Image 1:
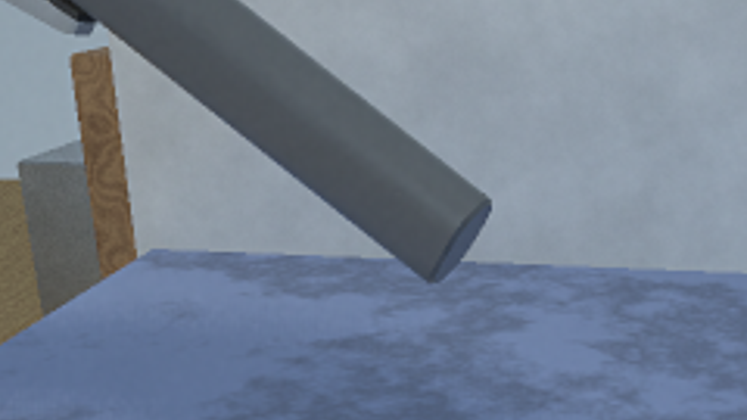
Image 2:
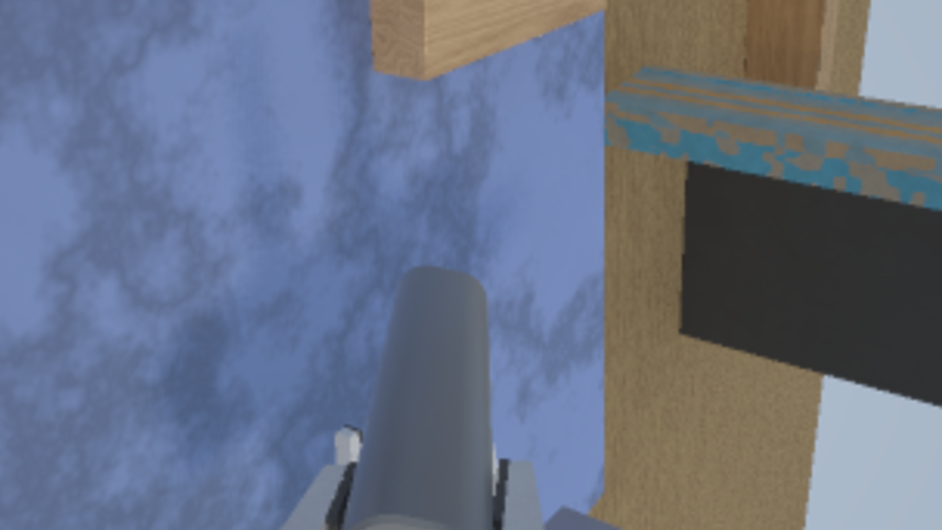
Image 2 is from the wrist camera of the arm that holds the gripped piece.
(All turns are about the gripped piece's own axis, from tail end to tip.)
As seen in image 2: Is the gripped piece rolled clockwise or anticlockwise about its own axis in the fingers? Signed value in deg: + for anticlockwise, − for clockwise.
-16

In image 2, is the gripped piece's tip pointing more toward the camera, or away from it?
away

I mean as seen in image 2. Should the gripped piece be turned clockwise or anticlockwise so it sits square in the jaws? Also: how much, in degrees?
anticlockwise, 16°
